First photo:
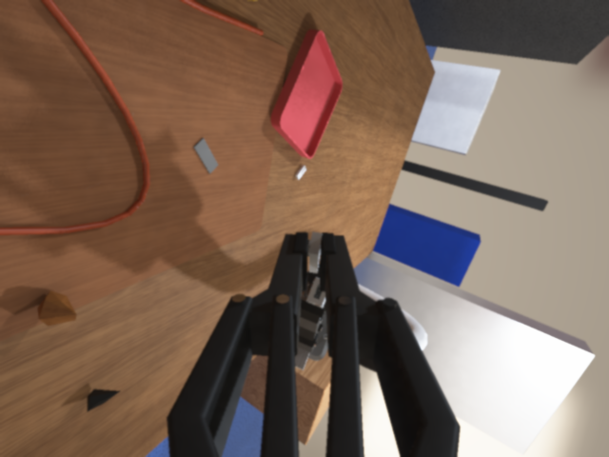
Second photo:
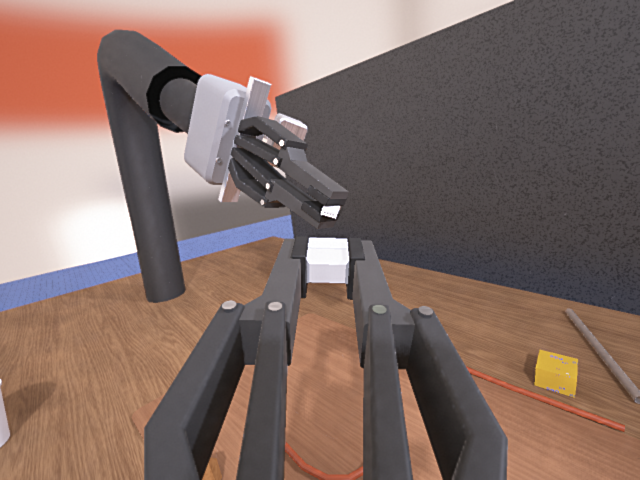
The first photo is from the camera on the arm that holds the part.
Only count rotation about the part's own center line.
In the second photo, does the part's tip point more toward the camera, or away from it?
Toward
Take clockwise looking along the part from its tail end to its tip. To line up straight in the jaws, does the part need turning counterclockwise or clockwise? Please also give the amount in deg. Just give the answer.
Counterclockwise, 7°
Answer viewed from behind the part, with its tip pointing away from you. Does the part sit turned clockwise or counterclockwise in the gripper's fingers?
Clockwise
